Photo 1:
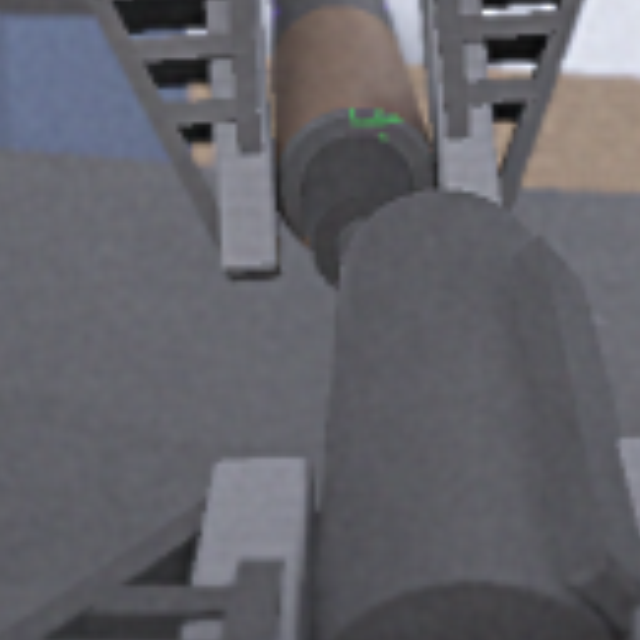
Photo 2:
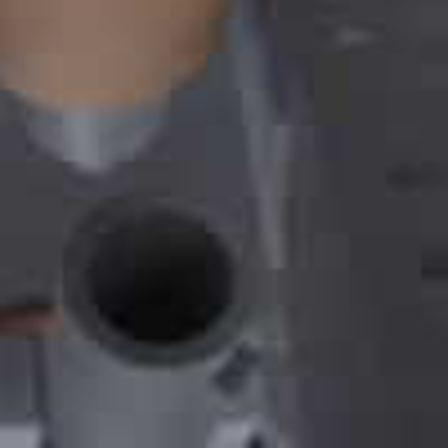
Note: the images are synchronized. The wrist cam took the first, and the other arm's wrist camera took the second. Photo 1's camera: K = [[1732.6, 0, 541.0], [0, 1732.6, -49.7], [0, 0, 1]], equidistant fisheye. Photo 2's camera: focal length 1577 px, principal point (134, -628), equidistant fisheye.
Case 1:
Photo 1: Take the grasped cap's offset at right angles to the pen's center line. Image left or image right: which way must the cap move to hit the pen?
Image left

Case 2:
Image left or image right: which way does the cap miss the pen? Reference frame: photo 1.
Image right

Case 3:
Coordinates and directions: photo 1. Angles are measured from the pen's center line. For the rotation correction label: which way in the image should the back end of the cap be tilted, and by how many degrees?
Right, 5°

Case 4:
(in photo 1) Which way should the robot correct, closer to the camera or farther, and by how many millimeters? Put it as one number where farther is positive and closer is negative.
+4.6 mm
